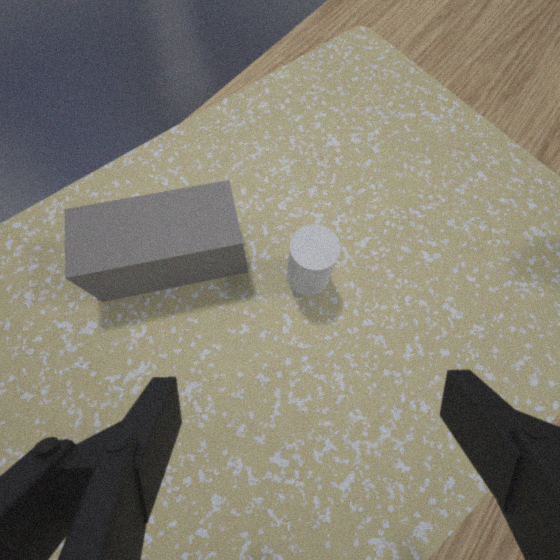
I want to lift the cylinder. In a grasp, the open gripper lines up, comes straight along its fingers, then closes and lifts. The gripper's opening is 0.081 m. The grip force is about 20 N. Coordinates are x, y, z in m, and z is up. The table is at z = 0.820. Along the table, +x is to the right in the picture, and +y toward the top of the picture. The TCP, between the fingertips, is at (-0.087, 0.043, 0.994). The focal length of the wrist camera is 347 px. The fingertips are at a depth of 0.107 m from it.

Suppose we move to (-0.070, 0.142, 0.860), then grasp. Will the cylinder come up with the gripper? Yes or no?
Yes

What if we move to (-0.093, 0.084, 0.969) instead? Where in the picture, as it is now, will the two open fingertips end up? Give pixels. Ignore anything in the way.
(192, 297) and (386, 294)

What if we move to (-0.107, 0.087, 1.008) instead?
(119, 248) and (379, 244)

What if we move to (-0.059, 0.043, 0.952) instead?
(272, 403) and (464, 398)

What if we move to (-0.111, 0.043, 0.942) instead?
(156, 403) and (339, 398)

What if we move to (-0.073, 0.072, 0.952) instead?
(243, 334) and (422, 331)

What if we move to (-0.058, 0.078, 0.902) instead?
(276, 341) and (412, 338)

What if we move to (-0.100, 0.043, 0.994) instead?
(138, 400) and (403, 393)

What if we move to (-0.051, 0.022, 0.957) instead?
(292, 460) and (500, 454)
